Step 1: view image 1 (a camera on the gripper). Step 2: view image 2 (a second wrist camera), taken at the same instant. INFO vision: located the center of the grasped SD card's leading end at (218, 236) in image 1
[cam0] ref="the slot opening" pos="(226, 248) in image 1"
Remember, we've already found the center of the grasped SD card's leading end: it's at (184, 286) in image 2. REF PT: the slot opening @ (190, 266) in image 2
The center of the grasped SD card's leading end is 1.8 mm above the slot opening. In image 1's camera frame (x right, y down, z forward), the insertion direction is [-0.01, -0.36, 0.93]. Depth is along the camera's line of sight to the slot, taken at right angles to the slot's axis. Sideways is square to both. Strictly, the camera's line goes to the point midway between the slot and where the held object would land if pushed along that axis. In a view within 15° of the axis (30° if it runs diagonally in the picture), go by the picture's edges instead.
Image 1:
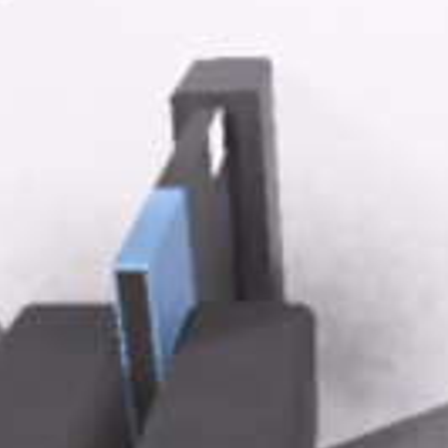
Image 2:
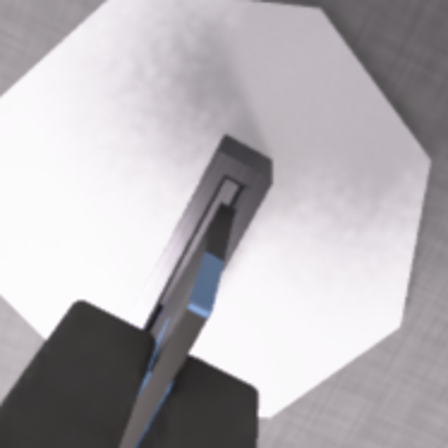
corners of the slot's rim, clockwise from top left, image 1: (202, 122), (230, 121), (248, 361), (223, 362)
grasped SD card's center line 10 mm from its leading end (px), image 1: (203, 285)
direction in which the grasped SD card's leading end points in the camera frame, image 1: [-0.01, -0.36, 0.93]
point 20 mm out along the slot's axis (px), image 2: (167, 333)
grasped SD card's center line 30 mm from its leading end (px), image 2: (139, 412)
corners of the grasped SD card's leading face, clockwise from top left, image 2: (220, 200), (236, 209), (151, 364), (136, 357)
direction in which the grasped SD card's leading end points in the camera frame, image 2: [0.00, -0.32, 0.95]
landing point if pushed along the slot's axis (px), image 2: (186, 280)
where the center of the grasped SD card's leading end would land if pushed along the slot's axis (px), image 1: (221, 228)
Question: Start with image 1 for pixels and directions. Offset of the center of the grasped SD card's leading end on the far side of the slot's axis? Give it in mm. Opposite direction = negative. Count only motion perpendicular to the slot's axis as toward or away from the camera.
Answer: -1.8
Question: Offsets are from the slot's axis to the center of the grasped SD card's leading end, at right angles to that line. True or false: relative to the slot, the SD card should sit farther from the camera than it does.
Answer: True
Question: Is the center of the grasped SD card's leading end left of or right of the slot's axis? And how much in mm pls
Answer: left, 1.0 mm
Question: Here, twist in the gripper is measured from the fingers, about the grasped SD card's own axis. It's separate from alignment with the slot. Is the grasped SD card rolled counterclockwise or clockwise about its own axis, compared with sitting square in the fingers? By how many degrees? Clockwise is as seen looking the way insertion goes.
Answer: counterclockwise, 1°
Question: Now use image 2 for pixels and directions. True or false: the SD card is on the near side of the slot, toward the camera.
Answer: False
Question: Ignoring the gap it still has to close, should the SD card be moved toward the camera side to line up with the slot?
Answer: Yes
